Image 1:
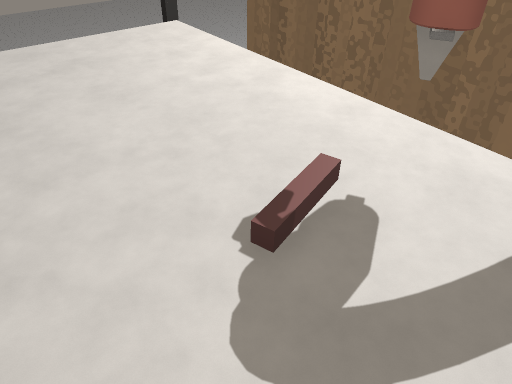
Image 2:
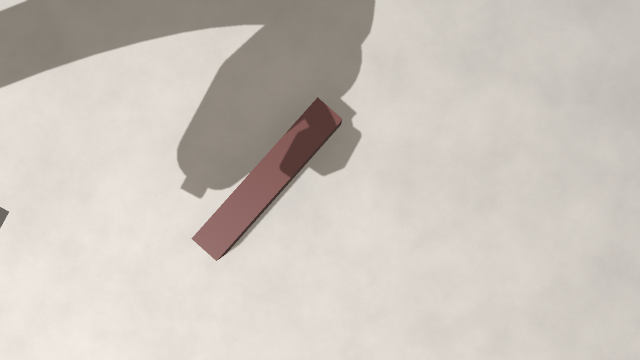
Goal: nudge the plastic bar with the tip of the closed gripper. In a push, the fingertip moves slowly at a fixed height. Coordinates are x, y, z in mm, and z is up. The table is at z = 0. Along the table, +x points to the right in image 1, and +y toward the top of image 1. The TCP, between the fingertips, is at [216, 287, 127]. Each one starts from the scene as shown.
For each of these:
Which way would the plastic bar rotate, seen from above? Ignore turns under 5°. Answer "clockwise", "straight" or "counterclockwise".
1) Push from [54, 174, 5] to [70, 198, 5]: straight
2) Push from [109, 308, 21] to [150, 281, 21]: clockwise
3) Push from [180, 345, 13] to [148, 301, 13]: straight
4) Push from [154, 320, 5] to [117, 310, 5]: counterclockwise
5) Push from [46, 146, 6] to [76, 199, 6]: straight
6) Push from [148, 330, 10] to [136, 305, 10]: straight
